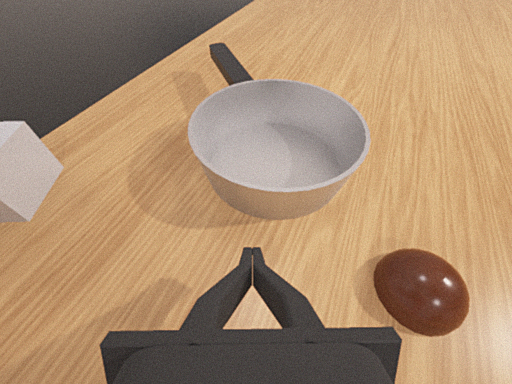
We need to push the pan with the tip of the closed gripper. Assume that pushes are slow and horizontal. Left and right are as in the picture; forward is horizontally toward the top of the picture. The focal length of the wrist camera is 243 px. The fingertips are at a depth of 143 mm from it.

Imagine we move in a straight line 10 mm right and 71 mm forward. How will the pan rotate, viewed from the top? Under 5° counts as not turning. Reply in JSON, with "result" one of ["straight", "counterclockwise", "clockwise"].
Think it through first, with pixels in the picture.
The push goes from [252, 257] to [265, 169].
In the picture, it goes mostly up.
The center of mass is at [272, 145]. Projected to the push's height, it's at [273, 126].
The push's line passes through the center of mass.
Pushing up, through the center of mass, slides it with almost no turn.
Answer: {"result": "straight"}
